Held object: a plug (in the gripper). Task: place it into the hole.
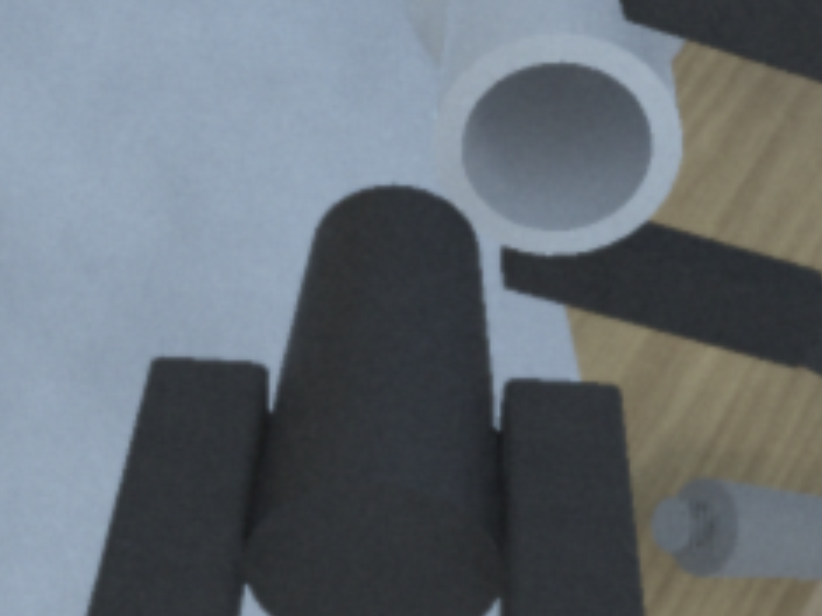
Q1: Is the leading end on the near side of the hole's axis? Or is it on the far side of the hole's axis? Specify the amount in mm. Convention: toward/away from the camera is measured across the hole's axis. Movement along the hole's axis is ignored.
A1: Far side, 6.2 mm

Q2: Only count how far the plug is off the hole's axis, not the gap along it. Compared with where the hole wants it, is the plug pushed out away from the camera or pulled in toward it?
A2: Pushed out

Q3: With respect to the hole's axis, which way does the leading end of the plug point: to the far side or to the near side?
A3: Near side

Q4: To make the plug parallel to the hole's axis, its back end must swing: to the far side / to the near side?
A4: Near side
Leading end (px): x=395, y=254
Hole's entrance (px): x=556, y=149
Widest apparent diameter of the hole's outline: 191 px
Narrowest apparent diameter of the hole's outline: 168 px
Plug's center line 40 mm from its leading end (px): x=373, y=566
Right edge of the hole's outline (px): x=651, y=155
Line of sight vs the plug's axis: 37.3°
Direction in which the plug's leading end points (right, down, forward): [0.03, -0.66, 0.75]

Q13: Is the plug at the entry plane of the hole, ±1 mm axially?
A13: No
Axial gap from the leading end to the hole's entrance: 11.9 mm
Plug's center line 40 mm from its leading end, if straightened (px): x=354, y=538
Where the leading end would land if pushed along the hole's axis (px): x=404, y=193
